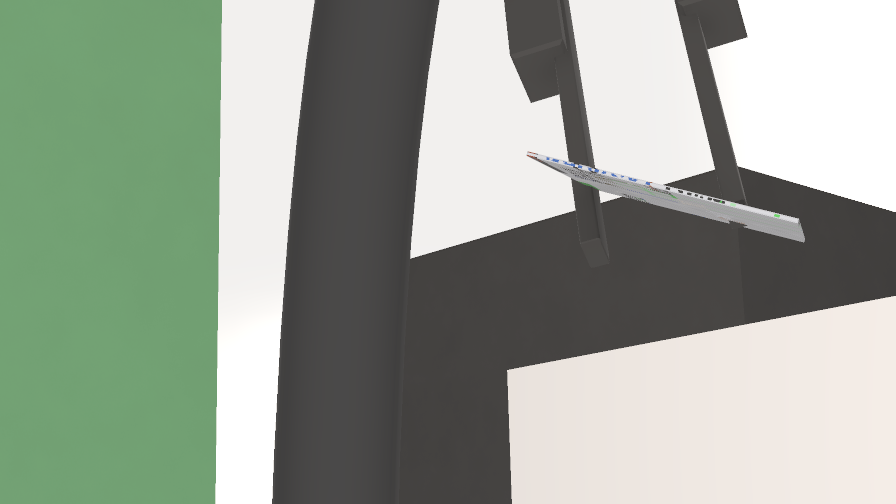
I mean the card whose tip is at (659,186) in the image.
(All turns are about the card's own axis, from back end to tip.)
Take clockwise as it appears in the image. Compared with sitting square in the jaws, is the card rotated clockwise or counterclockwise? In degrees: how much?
Clockwise, 30°

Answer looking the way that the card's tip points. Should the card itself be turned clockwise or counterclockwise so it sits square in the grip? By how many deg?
Clockwise, 30°
